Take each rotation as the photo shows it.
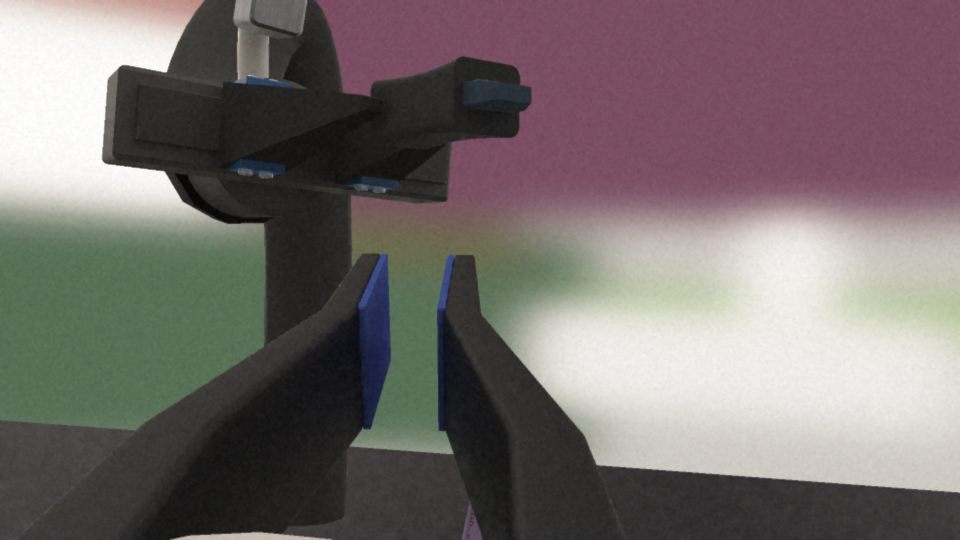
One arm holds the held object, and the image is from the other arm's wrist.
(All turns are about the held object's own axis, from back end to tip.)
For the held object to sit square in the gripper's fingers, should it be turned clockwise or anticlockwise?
Clockwise
